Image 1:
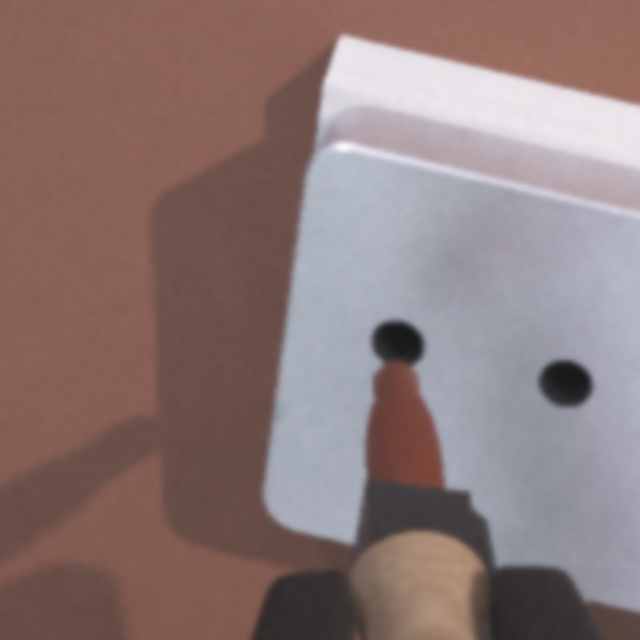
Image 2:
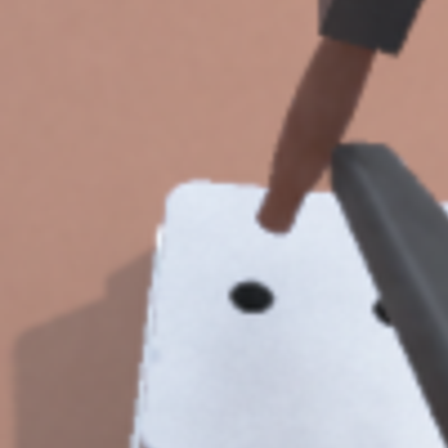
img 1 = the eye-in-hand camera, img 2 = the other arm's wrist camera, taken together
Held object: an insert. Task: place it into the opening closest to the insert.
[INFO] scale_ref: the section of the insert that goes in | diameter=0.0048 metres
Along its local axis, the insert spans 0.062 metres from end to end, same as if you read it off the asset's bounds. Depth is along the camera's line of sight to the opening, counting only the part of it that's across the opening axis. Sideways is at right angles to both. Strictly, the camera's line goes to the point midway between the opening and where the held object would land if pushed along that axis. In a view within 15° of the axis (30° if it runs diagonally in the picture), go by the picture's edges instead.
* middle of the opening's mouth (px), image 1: (398, 344)
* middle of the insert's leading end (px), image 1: (395, 381)
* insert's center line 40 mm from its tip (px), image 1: (416, 580)
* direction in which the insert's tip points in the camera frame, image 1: [-0.11, -0.51, 0.85]
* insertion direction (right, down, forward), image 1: [0.13, -0.57, 0.81]
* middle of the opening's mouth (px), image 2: (251, 297)
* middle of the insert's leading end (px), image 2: (273, 223)
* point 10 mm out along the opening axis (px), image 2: (258, 242)
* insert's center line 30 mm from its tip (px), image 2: (357, 27)
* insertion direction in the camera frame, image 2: [-0.02, 0.73, 0.68]
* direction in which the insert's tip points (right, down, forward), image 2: [-0.25, 0.76, 0.60]
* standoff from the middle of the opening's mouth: 11.4 mm
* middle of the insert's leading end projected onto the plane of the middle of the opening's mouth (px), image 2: (265, 285)
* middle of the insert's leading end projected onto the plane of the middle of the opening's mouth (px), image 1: (416, 329)
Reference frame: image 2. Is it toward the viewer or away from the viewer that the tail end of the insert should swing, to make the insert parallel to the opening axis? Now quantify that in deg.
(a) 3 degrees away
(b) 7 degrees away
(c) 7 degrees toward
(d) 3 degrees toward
c
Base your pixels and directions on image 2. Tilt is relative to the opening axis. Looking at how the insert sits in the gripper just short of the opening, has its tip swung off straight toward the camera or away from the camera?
Its tip has swung 7° toward the camera.
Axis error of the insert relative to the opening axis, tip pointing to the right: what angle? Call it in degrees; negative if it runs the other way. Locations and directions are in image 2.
-12
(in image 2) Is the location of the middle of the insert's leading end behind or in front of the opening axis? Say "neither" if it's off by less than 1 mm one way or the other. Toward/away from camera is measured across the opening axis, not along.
behind
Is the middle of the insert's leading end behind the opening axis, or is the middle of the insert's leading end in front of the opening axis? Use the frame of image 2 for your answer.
behind
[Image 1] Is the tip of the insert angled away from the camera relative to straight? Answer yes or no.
yes
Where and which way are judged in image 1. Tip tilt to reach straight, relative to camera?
9° toward the camera.
